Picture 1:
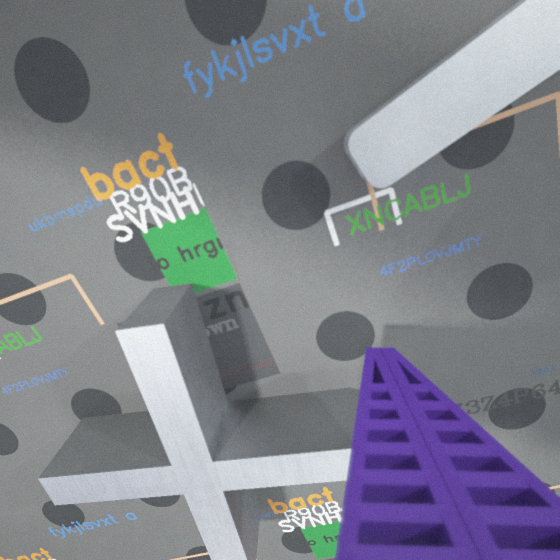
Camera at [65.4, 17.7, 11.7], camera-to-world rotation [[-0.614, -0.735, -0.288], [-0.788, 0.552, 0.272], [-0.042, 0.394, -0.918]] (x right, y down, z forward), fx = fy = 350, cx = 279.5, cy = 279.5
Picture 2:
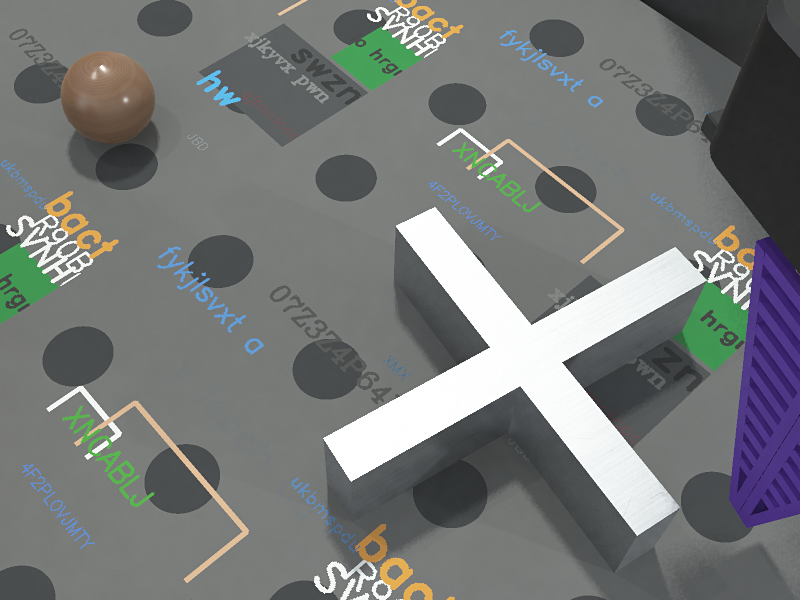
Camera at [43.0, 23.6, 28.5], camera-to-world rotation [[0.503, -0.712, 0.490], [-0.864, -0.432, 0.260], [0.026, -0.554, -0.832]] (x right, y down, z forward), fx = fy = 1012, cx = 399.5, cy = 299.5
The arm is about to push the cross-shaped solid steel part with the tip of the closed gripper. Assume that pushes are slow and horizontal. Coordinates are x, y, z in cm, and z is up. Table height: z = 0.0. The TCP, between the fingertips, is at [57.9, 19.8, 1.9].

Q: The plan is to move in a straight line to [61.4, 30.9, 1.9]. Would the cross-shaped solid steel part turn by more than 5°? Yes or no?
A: Yes

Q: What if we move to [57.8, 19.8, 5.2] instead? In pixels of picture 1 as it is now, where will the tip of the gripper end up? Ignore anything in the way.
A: [409, 448]

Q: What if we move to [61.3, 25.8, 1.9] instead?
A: [181, 384]
